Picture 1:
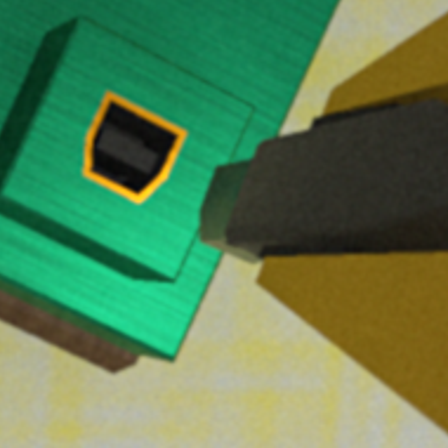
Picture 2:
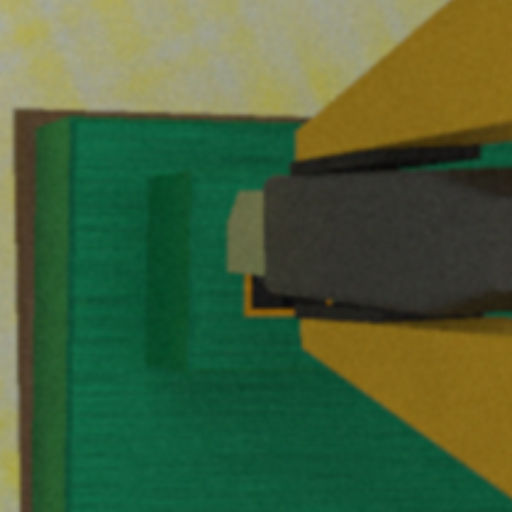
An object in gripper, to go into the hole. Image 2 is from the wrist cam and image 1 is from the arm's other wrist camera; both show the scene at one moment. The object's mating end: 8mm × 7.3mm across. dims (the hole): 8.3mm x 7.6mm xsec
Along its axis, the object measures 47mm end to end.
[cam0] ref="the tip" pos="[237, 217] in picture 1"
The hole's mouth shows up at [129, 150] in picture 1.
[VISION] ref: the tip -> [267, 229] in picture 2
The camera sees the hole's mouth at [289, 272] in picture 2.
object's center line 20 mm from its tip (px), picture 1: [330, 205]
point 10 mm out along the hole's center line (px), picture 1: [160, 144]
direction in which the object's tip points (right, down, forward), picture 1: [-0.22, -0.05, 0.97]
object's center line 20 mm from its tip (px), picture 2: [359, 234]
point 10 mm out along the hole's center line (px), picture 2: [329, 272]
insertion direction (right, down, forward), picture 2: [-0.20, -0.08, 0.98]
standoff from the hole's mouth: 15 mm
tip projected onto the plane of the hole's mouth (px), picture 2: [211, 233]
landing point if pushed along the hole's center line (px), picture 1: [184, 219]
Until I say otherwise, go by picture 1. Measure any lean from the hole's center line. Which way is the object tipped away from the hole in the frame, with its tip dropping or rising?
dropping
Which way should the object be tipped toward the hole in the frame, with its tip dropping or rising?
rising
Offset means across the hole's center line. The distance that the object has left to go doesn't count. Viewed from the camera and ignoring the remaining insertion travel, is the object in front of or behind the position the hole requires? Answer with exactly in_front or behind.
behind
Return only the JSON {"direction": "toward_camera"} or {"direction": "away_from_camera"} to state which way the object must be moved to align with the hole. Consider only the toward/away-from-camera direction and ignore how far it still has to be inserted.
{"direction": "toward_camera"}
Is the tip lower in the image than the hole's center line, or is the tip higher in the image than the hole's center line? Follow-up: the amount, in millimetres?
lower, 8 mm
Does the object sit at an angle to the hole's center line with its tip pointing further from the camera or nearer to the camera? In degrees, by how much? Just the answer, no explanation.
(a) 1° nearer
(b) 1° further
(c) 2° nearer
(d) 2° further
c
